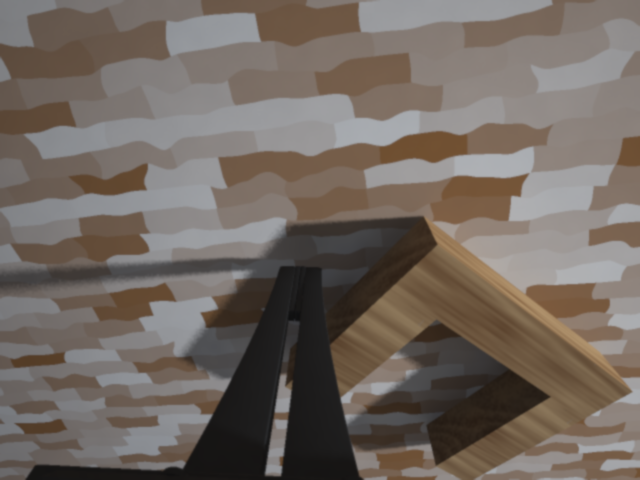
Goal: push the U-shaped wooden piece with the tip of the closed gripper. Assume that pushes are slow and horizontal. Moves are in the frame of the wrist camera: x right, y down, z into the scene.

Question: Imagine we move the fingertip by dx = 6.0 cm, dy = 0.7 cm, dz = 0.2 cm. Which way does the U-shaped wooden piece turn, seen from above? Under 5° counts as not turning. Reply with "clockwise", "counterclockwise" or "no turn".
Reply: clockwise
